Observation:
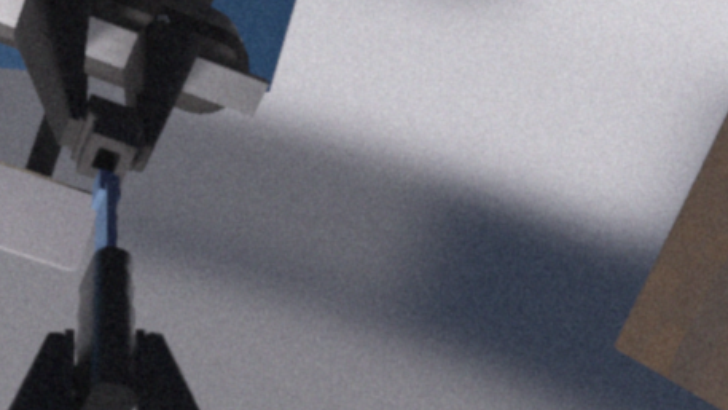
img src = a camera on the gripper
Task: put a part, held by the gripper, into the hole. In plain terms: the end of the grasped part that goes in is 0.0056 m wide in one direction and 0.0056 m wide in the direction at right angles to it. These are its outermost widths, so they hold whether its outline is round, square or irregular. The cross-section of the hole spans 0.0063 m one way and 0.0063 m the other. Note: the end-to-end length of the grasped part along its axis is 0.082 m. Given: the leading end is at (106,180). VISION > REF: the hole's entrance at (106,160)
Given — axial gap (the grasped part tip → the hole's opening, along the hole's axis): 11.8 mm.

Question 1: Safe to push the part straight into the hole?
Yes. It's lined up and straight, so slide it straight in.
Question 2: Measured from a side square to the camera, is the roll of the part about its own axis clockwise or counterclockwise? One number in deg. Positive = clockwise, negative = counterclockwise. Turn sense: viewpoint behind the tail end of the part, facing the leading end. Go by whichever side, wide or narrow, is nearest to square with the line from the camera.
21
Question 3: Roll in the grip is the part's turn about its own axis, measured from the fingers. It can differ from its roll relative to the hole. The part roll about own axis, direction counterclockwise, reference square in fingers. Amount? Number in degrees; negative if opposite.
-21
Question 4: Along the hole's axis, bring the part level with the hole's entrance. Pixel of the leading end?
(106,160)
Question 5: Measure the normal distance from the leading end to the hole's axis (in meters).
0.0002 m
